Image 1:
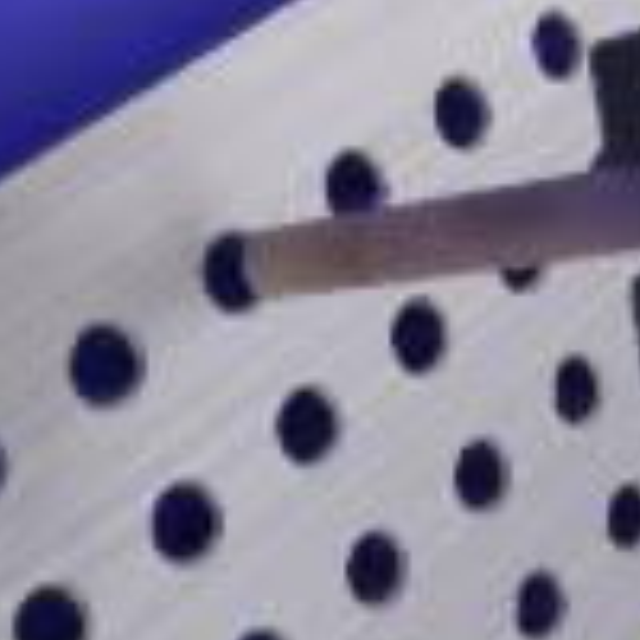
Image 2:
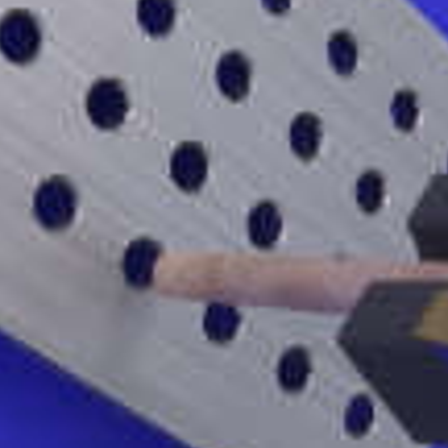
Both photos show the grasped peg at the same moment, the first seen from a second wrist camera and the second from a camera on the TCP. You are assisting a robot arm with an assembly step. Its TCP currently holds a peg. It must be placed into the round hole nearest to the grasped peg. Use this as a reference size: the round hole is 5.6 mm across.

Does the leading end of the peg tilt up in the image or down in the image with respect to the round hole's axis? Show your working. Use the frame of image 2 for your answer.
Leading end at (172, 275)
30 mm back along its center line: (342, 286)
If it were straight, that would be at (356, 278)
The difference has a component of 8.5 px down in the image
At about 10.6 px/mm, that's 8.5 / 10.6 = 0.8 mm
Its back end leans asin(0.8 / 30) = 2° that way, so its leading end points up in the image
Answer: Up

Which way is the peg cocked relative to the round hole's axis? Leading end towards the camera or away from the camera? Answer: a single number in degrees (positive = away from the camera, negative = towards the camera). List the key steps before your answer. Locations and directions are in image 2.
If it were straight, the peg would be seen about 35° from end-on
It's seen about 32° from end-on
Its back end leans 35 - 32 = 3° towards the camera, so its leading end points away from the camera
Answer: 3
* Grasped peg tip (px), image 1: (271, 263)
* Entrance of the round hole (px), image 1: (238, 272)
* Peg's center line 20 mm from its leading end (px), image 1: (462, 234)
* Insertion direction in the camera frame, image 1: [-0.66, 0.06, 0.75]
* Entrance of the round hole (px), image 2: (145, 265)
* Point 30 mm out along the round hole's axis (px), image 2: (317, 265)
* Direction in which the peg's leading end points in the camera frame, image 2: [-0.56, -0.05, 0.82]
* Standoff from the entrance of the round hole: 5.4 mm
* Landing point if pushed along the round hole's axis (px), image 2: (146, 275)
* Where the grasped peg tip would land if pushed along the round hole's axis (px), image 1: (227, 266)

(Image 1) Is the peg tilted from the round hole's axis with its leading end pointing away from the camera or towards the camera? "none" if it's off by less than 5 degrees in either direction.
none
